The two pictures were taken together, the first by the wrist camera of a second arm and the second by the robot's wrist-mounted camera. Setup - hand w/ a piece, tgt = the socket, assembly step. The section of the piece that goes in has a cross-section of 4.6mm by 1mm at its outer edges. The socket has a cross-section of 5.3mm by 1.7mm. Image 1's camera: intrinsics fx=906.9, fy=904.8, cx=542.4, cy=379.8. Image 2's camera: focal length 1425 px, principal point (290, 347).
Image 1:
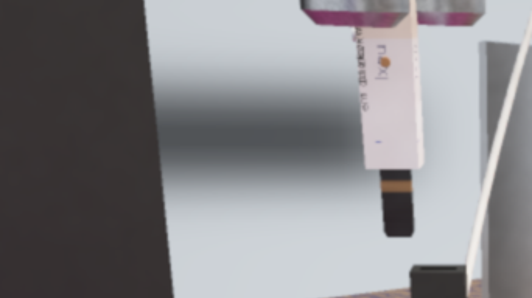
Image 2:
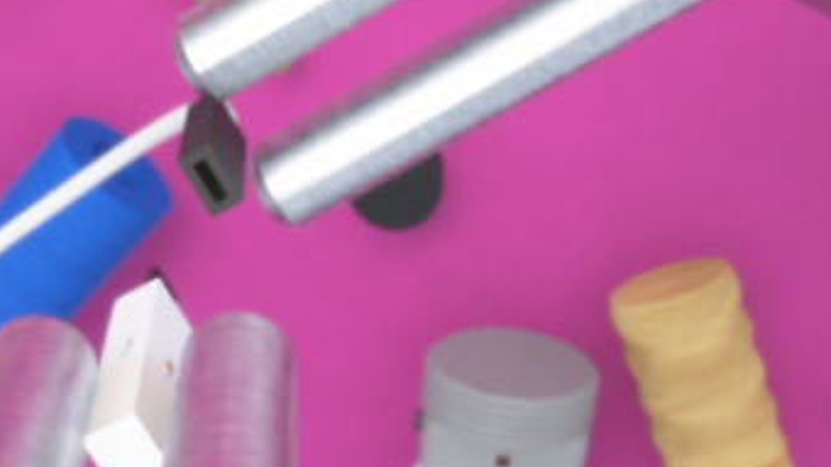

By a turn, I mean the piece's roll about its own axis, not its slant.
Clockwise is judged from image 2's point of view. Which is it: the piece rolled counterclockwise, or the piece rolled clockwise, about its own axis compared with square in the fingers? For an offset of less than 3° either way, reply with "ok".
Counterclockwise
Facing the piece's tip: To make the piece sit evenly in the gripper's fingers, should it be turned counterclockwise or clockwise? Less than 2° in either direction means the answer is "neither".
Counterclockwise
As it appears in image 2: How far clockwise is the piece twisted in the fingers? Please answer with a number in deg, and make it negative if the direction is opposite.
-27.5
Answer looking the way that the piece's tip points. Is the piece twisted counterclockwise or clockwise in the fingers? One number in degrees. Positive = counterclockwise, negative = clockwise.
27.5
